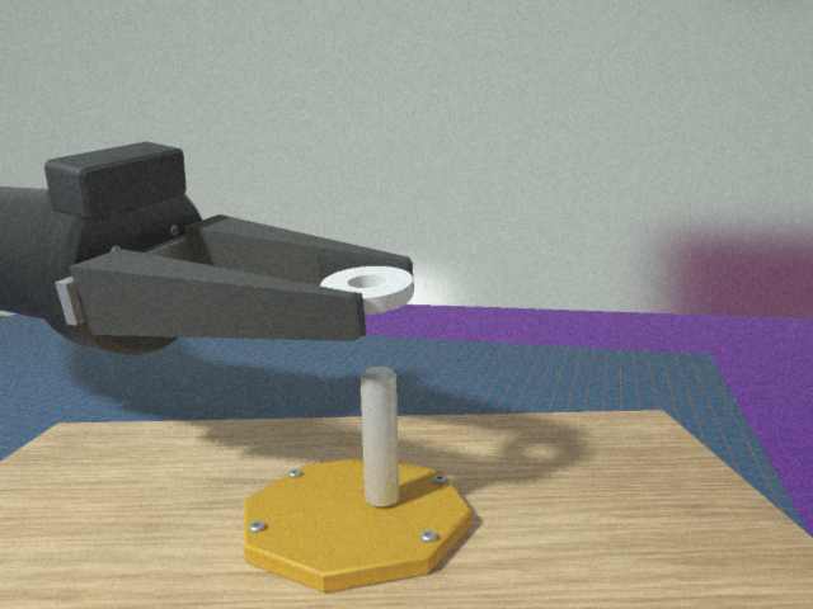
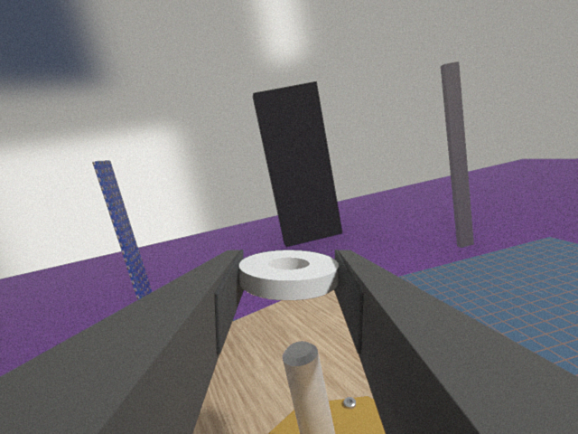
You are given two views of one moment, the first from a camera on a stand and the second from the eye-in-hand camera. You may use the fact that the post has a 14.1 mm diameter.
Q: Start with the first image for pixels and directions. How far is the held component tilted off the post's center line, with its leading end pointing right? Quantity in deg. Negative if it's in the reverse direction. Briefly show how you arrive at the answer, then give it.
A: Leading end at (368, 297)
10 mm back along its center line: (365, 272)
If it were straight, that would be at (367, 271)
The difference has a component of 1.3 px left
At about 2.65 px/mm, that's 1.3 / 2.65 = 0.5 mm
Its rear end leans asin(0.5 / 10) = 3° that way, so its leading end points right
Final answer: +3
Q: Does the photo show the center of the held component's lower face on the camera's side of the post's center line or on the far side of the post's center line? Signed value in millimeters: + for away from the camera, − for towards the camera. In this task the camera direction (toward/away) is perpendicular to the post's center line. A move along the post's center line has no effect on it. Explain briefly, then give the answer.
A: The first image: leading end at (368, 297), post at (378, 370)
The second image: leading end at (288, 280), post at (299, 349)
Let g be the gap along the axis, d the offset away from the first image's camera, and s the offset to the right in the first image
s ≈ -2.9 mm
In the first image it looks 28.0 mm out along the axis: 0.96 g + 0.28 d = 28.0
In the second image it looks 1.7 mm across the axis (right is positive): -0.91 d - 0.42 s = 1.7
Solving: g = 29.3 mm, d = -0.5 mm
Final answer: -0.5
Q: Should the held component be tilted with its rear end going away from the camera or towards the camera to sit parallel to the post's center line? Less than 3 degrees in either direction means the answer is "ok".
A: away
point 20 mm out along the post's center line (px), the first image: (376, 320)
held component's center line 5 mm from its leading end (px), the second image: (288, 267)
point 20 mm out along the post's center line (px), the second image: (288, 302)
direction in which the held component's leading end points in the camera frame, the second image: [0.00, 0.99, 0.15]
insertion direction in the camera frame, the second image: [0.20, 0.96, 0.21]
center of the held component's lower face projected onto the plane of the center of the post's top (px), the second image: (304, 351)
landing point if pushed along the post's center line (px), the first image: (370, 370)
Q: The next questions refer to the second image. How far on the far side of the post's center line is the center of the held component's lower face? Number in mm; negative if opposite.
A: -2.4
